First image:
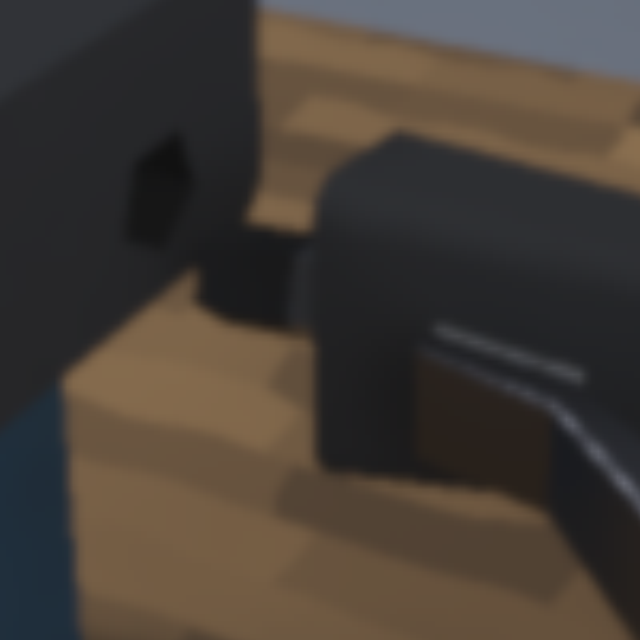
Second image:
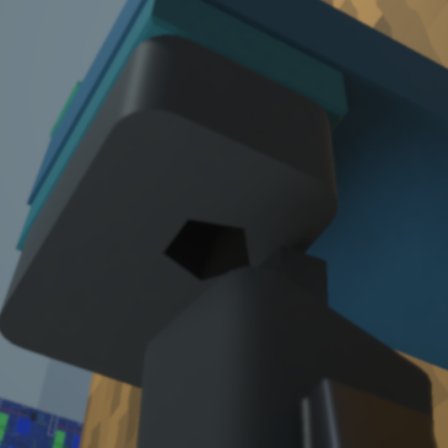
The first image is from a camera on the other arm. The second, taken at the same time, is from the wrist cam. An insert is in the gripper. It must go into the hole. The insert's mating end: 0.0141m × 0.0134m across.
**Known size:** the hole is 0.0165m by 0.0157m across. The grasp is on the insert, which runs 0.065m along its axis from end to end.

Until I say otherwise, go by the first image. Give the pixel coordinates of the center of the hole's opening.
(159,193)
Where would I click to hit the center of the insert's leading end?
(217,270)
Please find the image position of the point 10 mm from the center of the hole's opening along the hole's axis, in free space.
(224,213)
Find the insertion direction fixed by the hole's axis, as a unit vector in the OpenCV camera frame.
[-0.83, -0.21, 0.51]
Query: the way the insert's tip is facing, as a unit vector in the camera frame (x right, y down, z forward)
[-0.86, -0.10, 0.50]
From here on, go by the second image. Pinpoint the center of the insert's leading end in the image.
(290,274)
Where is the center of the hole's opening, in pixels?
(209,250)
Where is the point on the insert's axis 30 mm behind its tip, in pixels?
(287,420)
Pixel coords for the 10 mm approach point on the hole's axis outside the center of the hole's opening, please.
(205,293)
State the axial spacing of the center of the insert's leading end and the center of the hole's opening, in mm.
4 mm
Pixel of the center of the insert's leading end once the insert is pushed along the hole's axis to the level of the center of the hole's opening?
(290,256)
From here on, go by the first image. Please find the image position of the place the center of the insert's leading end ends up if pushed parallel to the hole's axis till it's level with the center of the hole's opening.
(189,261)
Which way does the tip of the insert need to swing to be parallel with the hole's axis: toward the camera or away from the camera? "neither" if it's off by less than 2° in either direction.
neither
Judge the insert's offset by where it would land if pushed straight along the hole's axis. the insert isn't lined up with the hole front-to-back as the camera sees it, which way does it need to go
forward, toward the camera
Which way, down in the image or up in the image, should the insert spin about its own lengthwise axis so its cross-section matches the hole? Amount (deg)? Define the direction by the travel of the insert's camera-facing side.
down, 9°
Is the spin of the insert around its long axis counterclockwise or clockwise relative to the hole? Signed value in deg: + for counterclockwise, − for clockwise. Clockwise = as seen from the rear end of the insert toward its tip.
-9
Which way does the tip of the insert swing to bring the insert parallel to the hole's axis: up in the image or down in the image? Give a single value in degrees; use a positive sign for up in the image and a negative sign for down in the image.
6
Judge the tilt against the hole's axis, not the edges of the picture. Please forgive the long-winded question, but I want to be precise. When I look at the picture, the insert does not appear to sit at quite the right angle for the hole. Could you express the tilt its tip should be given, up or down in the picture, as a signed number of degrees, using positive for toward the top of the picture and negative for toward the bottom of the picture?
+6°
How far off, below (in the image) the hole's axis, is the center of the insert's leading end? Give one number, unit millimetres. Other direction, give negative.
7
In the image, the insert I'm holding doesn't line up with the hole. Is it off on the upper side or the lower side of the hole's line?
lower
